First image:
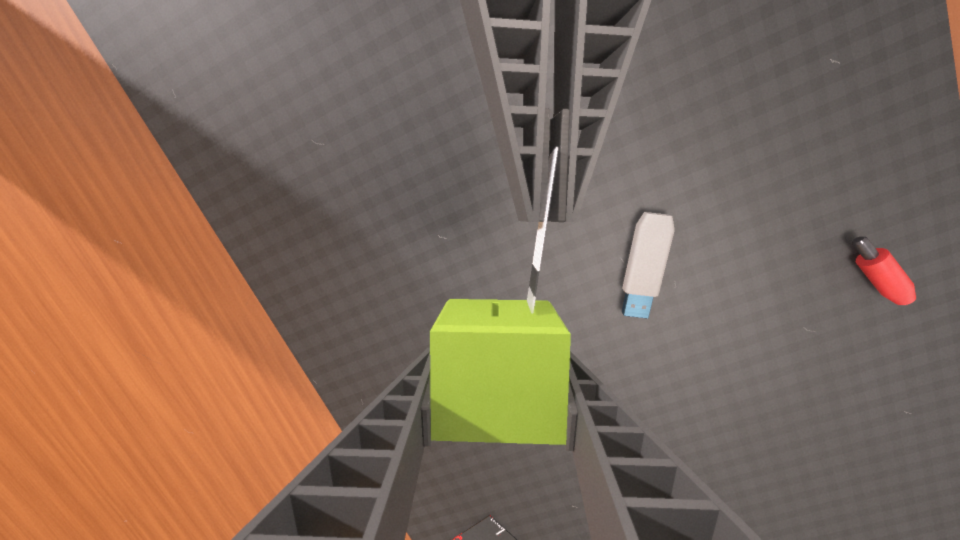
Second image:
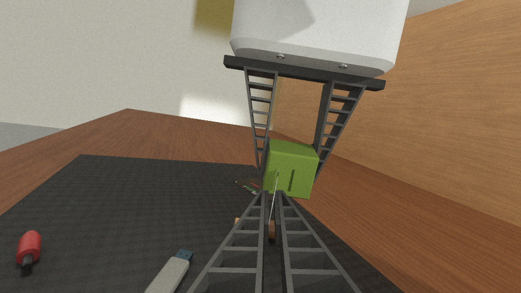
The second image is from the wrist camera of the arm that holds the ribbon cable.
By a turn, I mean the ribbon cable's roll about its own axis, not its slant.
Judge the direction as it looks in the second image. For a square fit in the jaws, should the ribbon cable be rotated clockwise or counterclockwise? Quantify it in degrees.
10° counterclockwise

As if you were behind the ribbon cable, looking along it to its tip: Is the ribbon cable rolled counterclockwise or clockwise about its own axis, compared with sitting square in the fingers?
clockwise

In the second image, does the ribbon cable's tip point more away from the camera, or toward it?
away
